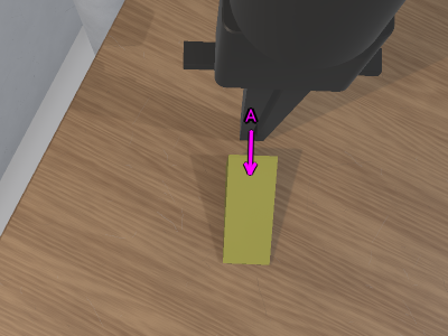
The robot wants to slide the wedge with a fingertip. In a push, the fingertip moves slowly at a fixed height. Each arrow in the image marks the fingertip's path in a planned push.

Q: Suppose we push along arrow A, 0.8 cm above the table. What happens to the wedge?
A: It slides along with almost no turn.
